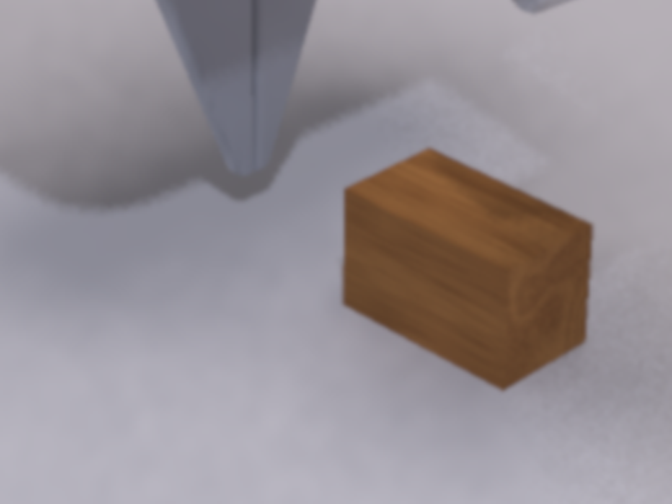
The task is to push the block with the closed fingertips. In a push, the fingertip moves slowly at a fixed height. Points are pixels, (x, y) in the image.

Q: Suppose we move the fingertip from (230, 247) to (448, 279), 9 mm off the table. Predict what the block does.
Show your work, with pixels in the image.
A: In the image, it goes mostly right.
The center of mass is at (465, 265). Projected to the push's height, it's at (464, 280).
The push's line passes through the center of mass.
Pushing right, through the center of mass, slides it with almost no turn.
Answer: It slides along with almost no turn.
